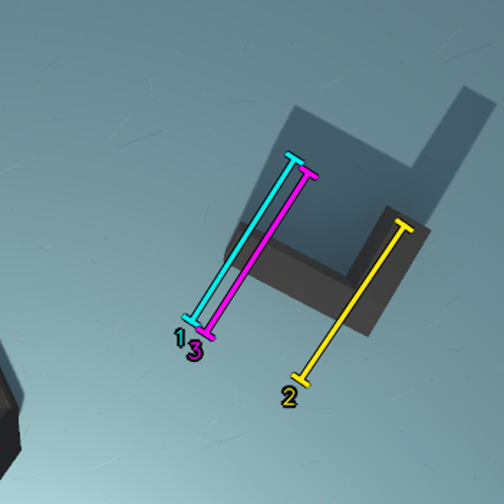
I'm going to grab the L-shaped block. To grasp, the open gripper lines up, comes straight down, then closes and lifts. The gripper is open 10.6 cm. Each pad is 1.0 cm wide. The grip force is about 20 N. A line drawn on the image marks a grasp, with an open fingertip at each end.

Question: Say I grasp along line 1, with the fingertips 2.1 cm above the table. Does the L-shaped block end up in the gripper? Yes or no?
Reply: Yes
